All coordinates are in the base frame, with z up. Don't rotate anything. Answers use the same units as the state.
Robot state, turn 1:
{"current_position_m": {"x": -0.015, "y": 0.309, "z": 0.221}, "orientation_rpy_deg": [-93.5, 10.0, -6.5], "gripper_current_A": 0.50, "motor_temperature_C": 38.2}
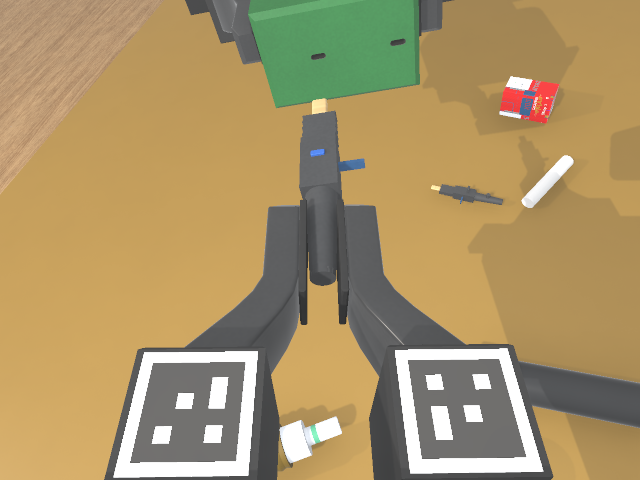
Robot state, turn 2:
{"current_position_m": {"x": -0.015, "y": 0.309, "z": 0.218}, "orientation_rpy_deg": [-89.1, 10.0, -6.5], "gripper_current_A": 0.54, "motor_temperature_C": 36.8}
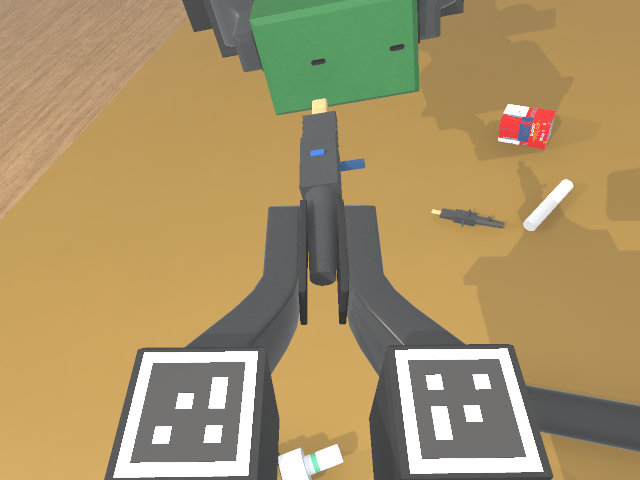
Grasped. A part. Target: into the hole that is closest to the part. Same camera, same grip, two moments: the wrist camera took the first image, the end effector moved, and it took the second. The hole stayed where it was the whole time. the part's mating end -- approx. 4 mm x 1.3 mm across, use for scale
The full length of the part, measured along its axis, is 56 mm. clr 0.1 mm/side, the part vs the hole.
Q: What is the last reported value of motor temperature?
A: 36.8 C
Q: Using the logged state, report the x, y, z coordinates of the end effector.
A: {"x": -0.015, "y": 0.309, "z": 0.218}
